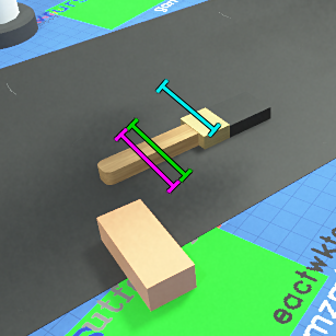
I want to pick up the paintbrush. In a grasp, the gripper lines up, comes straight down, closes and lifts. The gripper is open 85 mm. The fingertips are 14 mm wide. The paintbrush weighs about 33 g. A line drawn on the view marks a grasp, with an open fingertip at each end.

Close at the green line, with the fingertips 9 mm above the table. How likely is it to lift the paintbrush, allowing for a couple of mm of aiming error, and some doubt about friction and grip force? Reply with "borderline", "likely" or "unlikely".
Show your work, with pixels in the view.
Open fingertips: [131, 124] and [185, 175]
Way in: clear.
The fingers overlap it by 3 mm from their tips.
Width at the pads: 18 mm
Once gripped, the pads press on it head-on.
Weight: about 33 g
Center of mass: [195, 132], 38 mm horizontally from the middle of where it's gripped
The pads can hold that.
Answer: likely
